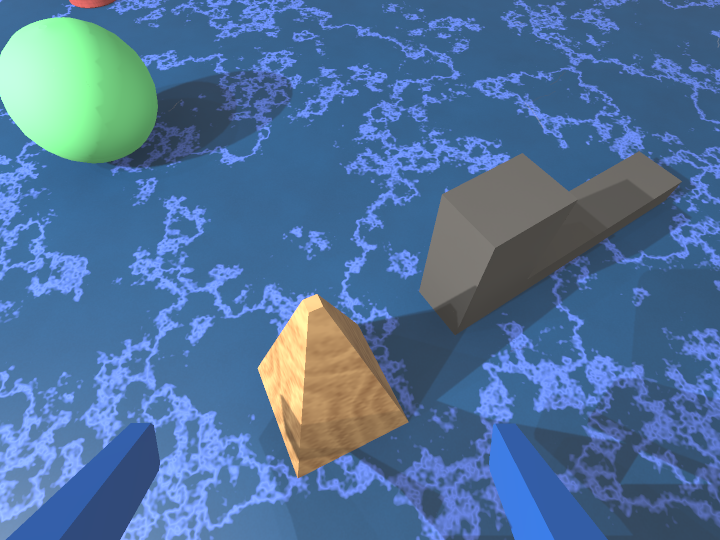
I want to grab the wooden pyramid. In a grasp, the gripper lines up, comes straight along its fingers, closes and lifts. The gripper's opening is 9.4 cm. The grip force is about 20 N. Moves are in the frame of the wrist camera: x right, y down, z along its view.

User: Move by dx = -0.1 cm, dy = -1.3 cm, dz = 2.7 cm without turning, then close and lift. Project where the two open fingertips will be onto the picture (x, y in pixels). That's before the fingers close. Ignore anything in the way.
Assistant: [190, 374] and [463, 374]

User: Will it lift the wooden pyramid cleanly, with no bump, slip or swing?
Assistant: Yes

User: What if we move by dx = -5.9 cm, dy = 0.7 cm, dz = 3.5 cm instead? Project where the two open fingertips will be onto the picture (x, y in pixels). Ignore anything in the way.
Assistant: [39, 424] and [298, 424]

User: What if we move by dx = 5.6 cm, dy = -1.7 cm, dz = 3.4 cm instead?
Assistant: [356, 358] and [617, 358]

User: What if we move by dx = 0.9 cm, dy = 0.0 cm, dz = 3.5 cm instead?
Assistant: [225, 405] and [485, 405]

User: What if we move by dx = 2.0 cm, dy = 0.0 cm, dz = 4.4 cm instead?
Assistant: [263, 397] and [508, 397]
